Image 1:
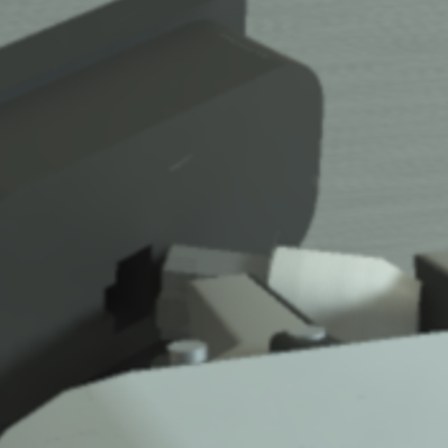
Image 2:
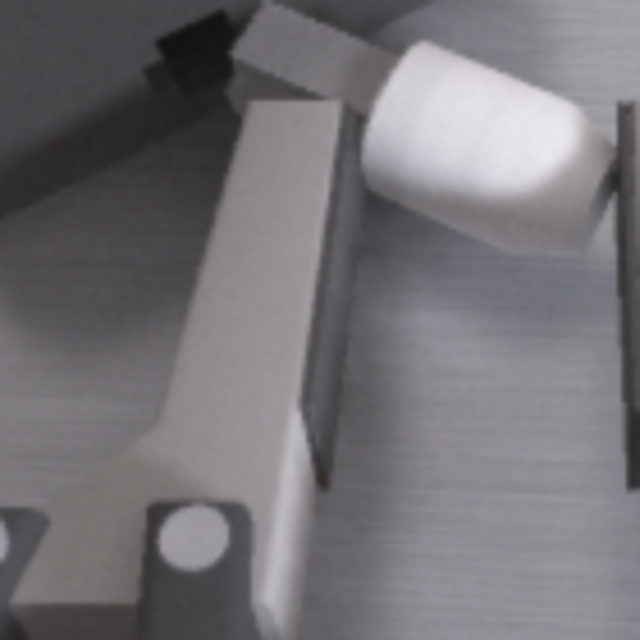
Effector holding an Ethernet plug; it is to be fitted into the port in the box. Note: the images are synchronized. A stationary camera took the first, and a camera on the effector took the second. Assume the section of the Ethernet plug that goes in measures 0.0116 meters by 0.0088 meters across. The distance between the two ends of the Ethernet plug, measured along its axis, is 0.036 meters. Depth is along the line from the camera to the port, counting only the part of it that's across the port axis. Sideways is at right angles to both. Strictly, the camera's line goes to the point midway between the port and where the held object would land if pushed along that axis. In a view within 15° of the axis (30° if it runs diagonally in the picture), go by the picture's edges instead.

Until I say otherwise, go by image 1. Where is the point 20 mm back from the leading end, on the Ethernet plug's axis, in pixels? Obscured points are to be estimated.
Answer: (302, 308)
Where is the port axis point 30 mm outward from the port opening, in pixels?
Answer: (287, 382)
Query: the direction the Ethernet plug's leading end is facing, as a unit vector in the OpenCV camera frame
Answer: [-0.99, -0.09, 0.13]
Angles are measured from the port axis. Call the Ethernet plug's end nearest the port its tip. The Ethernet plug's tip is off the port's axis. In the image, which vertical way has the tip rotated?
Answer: Down
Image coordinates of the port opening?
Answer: (133, 289)
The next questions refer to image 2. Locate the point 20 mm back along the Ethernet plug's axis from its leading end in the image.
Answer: (441, 135)
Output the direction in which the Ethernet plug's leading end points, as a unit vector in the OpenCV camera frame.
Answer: [-0.90, -0.39, 0.19]
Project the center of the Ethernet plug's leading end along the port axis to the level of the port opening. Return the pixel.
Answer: (249, 40)
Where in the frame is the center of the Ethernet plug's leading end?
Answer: (258, 55)
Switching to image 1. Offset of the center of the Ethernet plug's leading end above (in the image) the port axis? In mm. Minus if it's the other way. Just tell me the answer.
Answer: 2.0
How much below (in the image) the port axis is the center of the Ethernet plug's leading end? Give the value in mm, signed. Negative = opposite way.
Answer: -2.0
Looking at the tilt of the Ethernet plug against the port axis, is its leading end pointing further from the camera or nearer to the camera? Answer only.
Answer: Nearer
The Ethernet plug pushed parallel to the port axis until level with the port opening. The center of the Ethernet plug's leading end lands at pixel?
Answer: (155, 286)
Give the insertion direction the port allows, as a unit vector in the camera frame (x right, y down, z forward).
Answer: [-0.73, -0.30, 0.61]
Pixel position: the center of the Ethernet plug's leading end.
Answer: (165, 291)
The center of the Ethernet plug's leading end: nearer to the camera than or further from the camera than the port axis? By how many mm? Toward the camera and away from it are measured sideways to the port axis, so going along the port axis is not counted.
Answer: 4.3 mm further
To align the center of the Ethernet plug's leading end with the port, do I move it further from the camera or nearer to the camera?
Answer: Nearer
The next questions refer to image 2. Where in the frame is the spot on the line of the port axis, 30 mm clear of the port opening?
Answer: (347, 314)
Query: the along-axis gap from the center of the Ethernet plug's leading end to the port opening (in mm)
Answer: 1.9
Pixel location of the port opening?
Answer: (203, 54)
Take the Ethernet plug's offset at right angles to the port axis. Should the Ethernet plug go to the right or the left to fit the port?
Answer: It should go to the left.
